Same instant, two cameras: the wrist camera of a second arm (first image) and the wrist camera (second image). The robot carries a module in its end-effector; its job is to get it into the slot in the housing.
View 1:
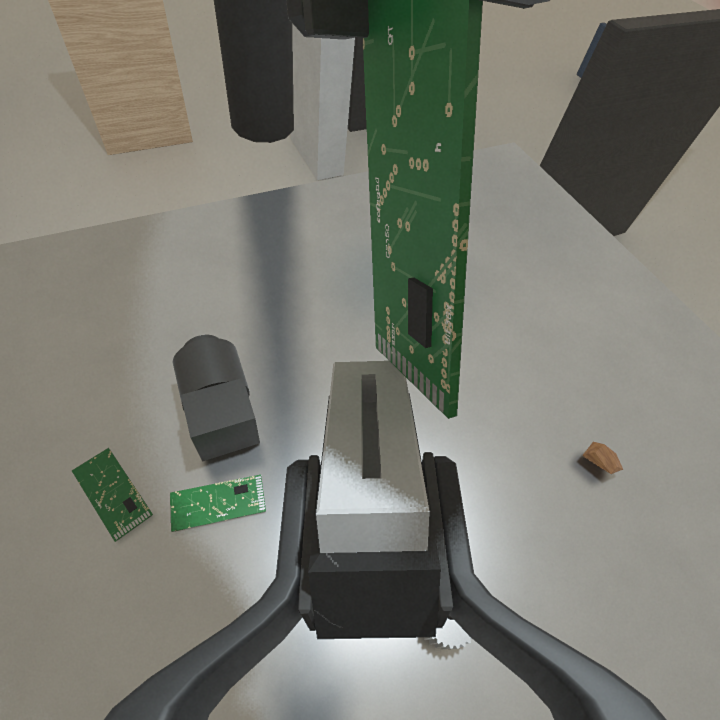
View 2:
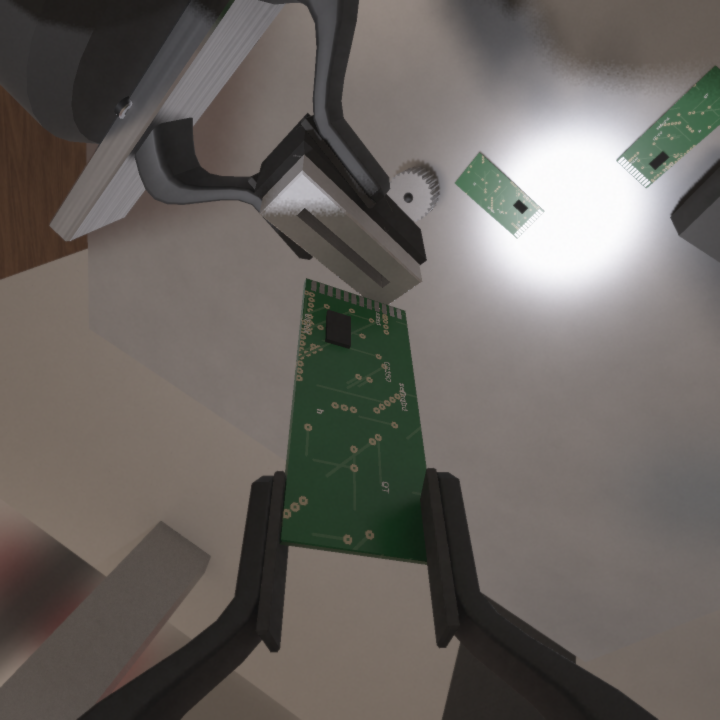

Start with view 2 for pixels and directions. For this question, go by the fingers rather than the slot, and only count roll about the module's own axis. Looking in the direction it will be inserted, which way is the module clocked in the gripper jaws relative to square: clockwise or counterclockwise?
Clockwise

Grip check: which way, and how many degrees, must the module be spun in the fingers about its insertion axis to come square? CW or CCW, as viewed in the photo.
CCW 24°

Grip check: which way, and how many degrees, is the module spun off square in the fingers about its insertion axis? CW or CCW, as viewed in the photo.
CW 24°

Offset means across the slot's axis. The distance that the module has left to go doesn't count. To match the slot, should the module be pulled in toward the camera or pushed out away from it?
Pulled in

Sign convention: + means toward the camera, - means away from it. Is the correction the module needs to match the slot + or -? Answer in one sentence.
The correction is +.

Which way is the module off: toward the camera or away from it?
Away from the camera, 13.0 mm.

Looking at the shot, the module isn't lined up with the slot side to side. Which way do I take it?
Left

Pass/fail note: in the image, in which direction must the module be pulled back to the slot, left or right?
Left

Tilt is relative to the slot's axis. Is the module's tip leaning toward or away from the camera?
It's leaning away from the camera.

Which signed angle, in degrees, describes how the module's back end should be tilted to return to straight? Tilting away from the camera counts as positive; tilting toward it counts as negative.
+2°

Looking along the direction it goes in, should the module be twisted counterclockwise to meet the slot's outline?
No.

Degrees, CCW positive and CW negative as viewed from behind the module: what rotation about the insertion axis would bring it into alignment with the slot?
-23°

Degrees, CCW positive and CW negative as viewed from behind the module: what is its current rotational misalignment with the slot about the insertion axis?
23°
